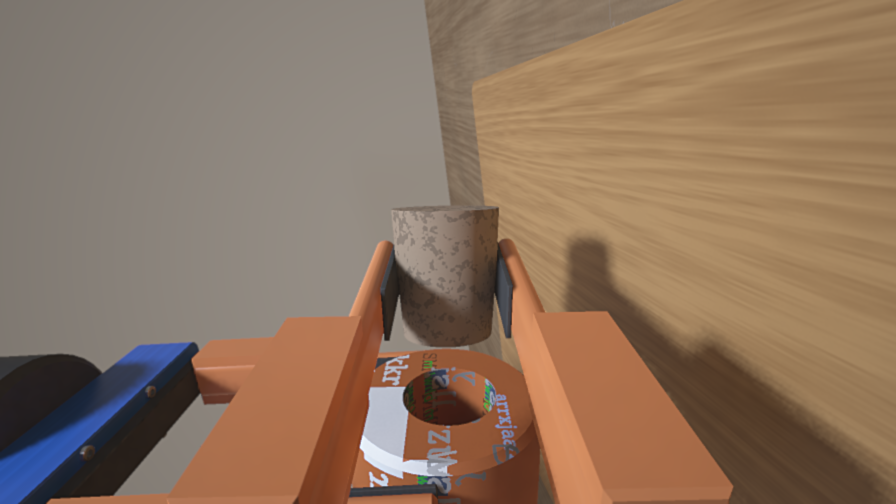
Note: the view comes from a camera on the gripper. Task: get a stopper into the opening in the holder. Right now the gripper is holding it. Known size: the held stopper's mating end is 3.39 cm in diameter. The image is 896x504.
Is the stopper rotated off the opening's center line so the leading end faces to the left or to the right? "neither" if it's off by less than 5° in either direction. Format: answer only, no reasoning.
neither

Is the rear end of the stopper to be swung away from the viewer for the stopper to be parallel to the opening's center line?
No

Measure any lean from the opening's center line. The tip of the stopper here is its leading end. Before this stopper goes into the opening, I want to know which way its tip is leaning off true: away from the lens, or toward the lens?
Toward the lens

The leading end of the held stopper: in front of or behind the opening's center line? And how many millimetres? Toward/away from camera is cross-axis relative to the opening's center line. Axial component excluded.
In front, 0.9 mm

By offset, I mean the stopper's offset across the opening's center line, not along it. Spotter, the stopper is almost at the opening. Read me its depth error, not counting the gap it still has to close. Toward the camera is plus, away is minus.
+0.9 mm

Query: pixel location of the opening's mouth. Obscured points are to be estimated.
[449, 394]

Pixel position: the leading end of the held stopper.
[447, 331]

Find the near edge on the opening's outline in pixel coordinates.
[449, 425]

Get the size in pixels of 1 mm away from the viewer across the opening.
1.6

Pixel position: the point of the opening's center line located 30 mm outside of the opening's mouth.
[447, 320]

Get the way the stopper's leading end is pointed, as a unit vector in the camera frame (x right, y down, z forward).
[0.02, 0.99, 0.15]

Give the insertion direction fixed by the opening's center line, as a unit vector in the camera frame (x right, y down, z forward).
[0.02, 0.95, 0.31]

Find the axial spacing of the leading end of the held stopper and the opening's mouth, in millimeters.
26.2 mm

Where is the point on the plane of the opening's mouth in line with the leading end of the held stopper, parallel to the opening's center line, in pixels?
[448, 395]

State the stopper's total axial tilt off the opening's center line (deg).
9°
